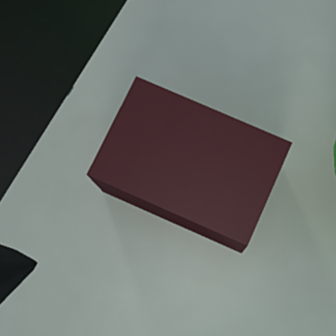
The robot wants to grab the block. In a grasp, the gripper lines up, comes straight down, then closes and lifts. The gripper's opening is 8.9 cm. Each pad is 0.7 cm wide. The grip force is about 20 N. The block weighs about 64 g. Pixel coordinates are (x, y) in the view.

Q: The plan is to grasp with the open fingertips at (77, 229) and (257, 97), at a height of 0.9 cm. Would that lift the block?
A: Yes.
